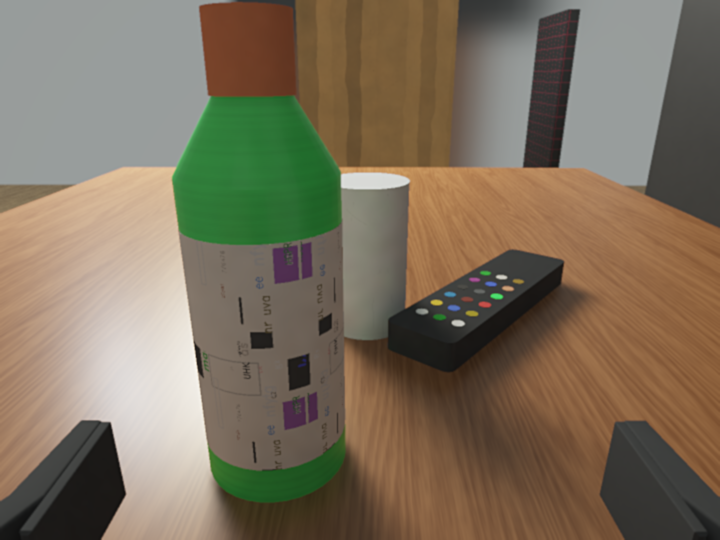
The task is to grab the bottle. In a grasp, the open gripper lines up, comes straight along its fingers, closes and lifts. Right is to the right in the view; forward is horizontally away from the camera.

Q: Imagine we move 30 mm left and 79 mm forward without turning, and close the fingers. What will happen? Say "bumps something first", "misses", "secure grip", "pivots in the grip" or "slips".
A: secure grip

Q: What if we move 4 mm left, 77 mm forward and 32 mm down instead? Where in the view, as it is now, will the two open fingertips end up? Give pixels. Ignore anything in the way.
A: [213, 383] and [491, 383]

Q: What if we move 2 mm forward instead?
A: [125, 450] and [600, 450]
